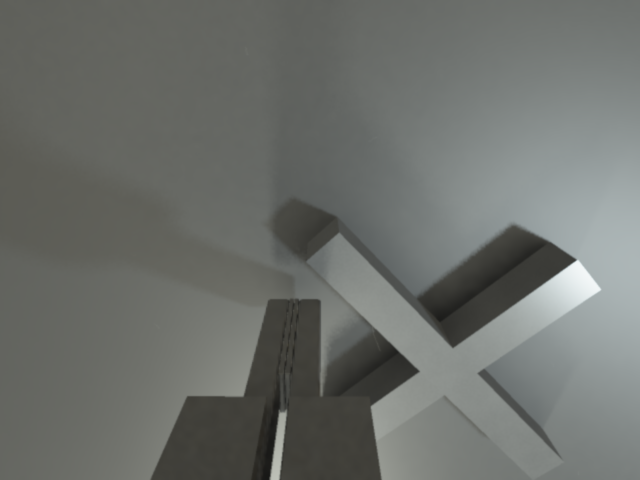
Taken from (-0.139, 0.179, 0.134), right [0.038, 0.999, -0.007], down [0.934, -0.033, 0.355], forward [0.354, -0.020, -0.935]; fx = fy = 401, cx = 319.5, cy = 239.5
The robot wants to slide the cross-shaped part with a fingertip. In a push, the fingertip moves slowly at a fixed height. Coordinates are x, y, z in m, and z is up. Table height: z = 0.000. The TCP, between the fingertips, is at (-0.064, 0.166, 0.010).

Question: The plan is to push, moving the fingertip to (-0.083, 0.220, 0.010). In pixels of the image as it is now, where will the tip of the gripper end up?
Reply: (449, 259)

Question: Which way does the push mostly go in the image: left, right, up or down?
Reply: right

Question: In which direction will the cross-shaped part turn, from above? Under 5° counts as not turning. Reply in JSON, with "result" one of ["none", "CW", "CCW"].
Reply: {"result": "CW"}
